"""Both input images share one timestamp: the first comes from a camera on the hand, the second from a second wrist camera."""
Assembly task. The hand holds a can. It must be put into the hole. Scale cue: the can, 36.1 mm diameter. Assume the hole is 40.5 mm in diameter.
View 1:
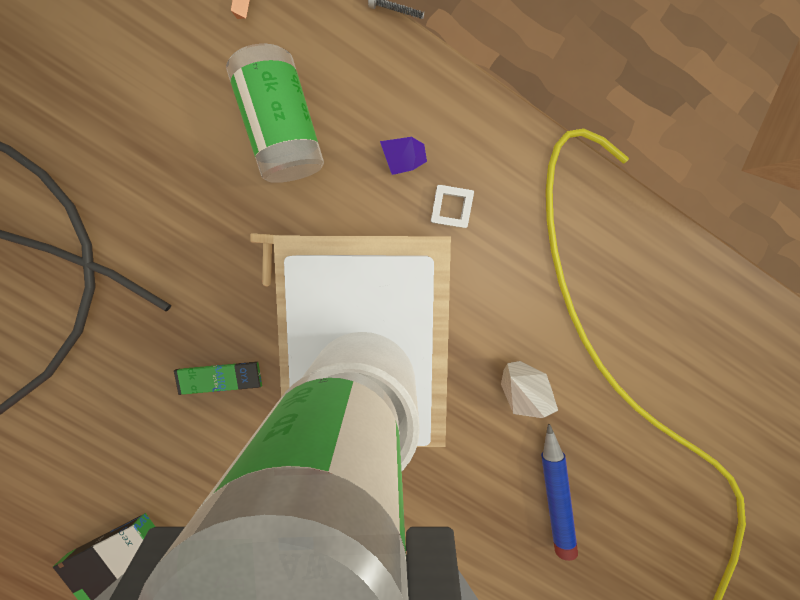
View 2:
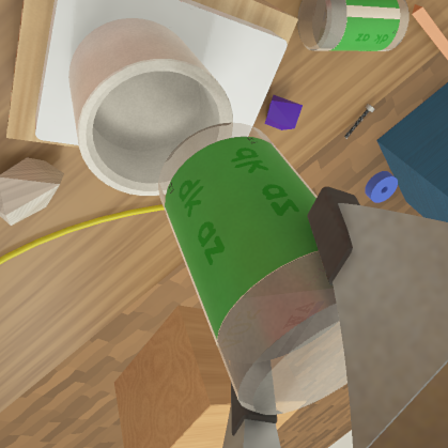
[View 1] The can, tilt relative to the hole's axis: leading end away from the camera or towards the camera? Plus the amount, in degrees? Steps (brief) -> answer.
Leading end at x=337, y=426
50 mm back along its center line: x=292, y=576
If it were straight, that would be at x=281, y=584
The difference has a component of 9.8 px towards the camera
At about 5.51 px/mm, that's 9.8 / 5.51 = 1.8 mm
Its tail end leans asin(1.8 / 50) = 2° that way, so its leading end points away from the camera
So: 2 degrees away

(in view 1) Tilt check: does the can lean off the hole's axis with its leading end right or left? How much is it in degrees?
1 degree left

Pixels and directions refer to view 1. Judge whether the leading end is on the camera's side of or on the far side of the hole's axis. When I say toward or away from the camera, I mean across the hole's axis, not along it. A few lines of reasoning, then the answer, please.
View 1: leading end at x=337, y=426, hole at x=350, y=429
View 2: leading end at x=217, y=172, hole at x=161, y=134
Let g be the gap along the axis, d the offset away from view 1's camera, and s the offset to the right in view 1
s ≈ -4.3 mm
In view 1 it looks 0.2 mm out along the axis: 0.49 g + 0.87 d + 0.03 s = 0.2
In view 2 it looks 16.6 mm out along the axis: 0.52 g - 0.7 d + 0.49 s = 16.6
Solving: g = 20.8 mm, d = -11.3 mm
So: Camera's side
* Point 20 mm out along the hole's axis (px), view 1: x=340, y=463
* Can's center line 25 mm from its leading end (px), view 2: x=251, y=230
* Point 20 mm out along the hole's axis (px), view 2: x=178, y=169
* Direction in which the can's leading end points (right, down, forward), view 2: [-0.42, -0.59, 0.69]
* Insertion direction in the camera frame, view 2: [-0.41, -0.56, 0.72]
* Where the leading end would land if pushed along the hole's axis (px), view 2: x=197, y=138
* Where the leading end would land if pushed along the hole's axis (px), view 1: x=347, y=397

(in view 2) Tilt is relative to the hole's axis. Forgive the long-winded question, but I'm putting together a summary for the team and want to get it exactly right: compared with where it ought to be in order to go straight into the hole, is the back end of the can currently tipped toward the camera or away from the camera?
Away
